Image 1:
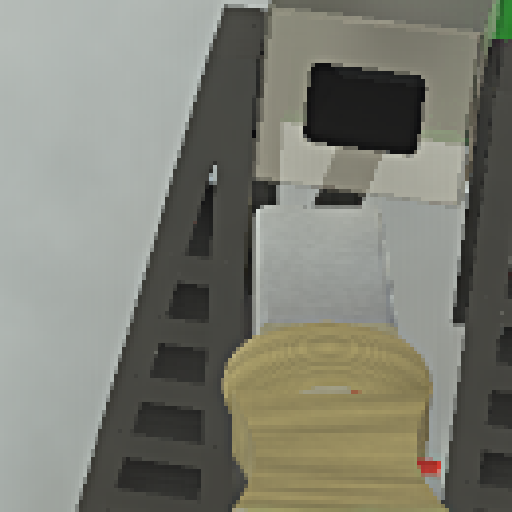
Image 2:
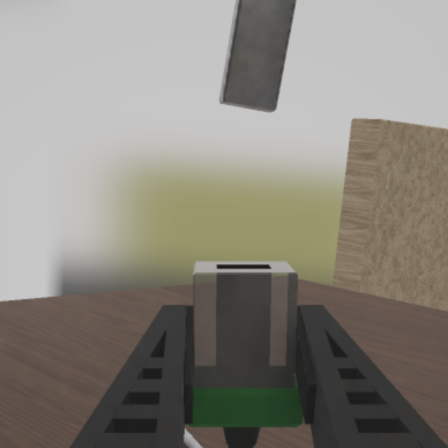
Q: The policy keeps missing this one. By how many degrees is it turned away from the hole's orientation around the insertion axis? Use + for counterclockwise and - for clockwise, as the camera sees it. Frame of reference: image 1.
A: 4°
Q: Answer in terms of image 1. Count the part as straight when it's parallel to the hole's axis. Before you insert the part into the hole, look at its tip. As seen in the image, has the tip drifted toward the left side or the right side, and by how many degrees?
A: The left side, 9 degrees
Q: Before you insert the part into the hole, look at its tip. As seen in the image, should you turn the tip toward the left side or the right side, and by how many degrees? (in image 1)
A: The right side, 9 degrees
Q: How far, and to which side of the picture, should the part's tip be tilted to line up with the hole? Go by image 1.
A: 9° to the right
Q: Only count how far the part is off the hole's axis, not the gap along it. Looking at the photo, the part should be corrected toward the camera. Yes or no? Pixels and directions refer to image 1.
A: Yes
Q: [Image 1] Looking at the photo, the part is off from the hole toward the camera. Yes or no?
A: No
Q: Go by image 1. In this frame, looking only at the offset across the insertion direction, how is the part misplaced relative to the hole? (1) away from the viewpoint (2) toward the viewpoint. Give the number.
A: 1
